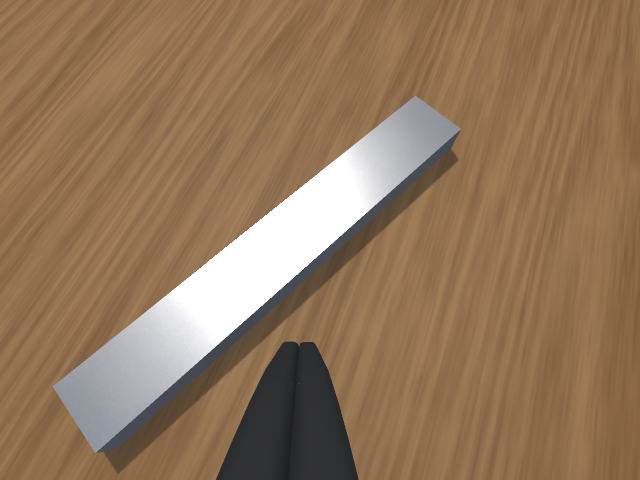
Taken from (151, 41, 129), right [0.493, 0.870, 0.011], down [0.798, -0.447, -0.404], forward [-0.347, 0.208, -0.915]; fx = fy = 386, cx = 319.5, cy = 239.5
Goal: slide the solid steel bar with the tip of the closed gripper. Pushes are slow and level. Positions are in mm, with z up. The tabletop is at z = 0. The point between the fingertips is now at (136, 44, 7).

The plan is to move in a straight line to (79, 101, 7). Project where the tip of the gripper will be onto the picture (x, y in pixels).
(360, 149)

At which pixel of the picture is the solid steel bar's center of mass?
(288, 245)

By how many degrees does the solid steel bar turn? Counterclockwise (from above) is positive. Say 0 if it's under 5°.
15
